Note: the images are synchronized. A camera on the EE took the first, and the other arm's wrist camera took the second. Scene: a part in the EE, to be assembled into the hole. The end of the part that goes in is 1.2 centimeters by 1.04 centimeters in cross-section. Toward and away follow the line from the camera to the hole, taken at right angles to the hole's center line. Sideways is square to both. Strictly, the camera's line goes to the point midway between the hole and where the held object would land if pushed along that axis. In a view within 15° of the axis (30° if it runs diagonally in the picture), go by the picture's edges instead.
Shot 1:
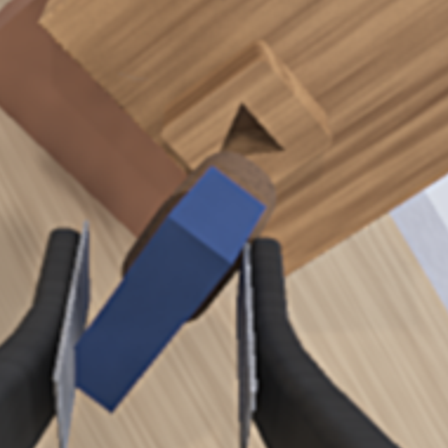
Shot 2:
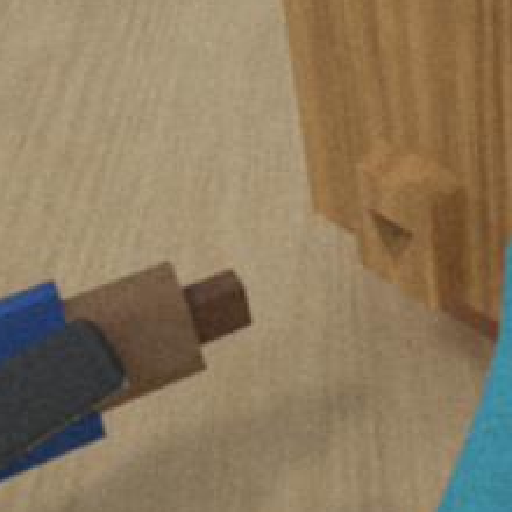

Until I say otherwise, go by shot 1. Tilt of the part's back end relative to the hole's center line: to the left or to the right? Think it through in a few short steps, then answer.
Tip at [233, 192]
50 mm back along its center line: [139, 320]
If it were straight, that would be at [240, 399]
The difference has a component of 94.9 px to the left
At about 7.85 px/mm, that's 94.9 / 7.85 = 12.1 mm
Its back end leans asin(12.1 / 50) = 14° that way, so its tip points to the right
So: left

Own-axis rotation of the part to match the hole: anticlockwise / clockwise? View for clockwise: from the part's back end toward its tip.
clockwise

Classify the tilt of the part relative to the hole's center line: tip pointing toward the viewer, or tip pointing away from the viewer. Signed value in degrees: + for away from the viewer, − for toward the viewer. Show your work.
Tip at [233, 192]
50 mm back along its center line: [139, 320]
If it were straight, that would be at [240, 399]
The difference has a component of 67.9 px toward the viewer
At about 5.74 px/mm, that's 67.9 / 5.74 = 11.8 mm
Its back end leans asin(11.8 / 50) = 14° that way, so its tip points away from the viewer
So: 14

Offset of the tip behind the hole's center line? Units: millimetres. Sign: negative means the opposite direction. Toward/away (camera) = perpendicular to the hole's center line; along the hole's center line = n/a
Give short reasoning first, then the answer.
Shot 1: tip at [233, 192], hole at [247, 137]
Shot 2: tip at [243, 292], hole at [391, 236]
Let g be the gap along the axis, d the offset away from shot 1's camera, and s the offset to the right in shot 1
s ≈ -3.2 mm
In shot 1 it looks 9.2 mm out along the axis: 0.49 g + 0.87 d + 0.01 s = 9.2
In shot 2 it looks 29.3 mm out along the axis: 0.87 g - 0.1 d - 0.48 s = 29.3
Solving: g = 31.1 mm, d = -6.9 mm
So: -6.9
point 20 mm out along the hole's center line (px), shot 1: [250, 189]
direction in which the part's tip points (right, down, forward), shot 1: [0.27, -0.36, 0.89]
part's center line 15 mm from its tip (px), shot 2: [165, 323]
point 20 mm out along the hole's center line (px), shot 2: [314, 284]
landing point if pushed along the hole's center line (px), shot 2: [367, 217]
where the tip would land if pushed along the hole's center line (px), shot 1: [230, 109]

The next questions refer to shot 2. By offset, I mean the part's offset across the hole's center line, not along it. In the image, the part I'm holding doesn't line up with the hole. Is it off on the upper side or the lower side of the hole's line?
upper

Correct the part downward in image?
Yes
